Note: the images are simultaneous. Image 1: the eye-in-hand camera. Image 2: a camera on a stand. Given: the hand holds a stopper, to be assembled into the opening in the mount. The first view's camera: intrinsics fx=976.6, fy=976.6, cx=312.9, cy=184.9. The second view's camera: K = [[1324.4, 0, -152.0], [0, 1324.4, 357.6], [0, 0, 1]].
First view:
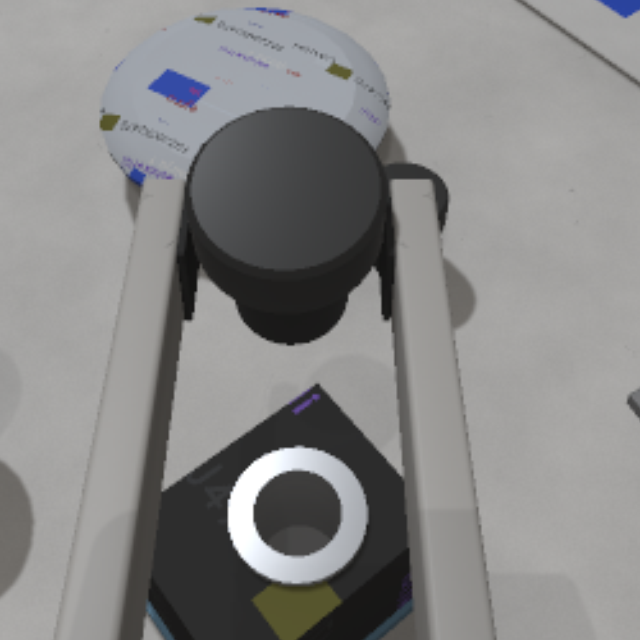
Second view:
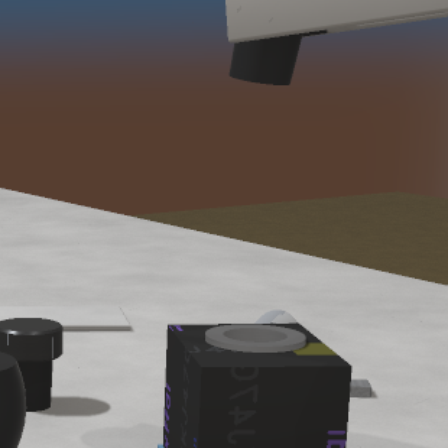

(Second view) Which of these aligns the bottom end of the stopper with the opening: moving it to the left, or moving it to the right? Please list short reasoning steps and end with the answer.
Leading end at (259, 79), opening at (255, 335)
Gap along the axis ≈ 80.9 mm
Pushed straight in, it lands at (246, 333)
Its miss has a component of 9.1 px to the left
Scale that way ≈ 3.22 px/mm
Offset = 9.1 / 3.22 = 2.8 mm
=> right
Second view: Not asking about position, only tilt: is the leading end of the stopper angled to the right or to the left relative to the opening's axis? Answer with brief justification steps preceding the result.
Leading end at (259, 79)
10 mm back along its center line: (266, 46)
If it were straight, that would be at (261, 46)
The difference has a component of 5.2 px to the right
At about 3.4 px/mm, that's 5.2 / 3.4 = 1.5 mm
Its back end leans asin(1.5 / 10) = 9° that way, so its leading end points to the left
=> left
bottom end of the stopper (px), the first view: (291, 291)
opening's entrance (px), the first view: (297, 512)
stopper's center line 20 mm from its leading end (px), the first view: (288, 233)
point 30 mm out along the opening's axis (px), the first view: (295, 451)
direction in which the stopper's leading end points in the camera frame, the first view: [0.00, 0.52, 0.85]
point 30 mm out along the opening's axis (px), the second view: (260, 243)
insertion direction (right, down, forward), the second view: [0.02, 0.97, 0.25]
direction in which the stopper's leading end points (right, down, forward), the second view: [-0.10, 0.93, 0.35]
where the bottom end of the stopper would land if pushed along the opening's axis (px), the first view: (298, 498)
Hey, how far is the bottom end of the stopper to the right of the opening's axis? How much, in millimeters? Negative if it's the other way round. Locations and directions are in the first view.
+0.2
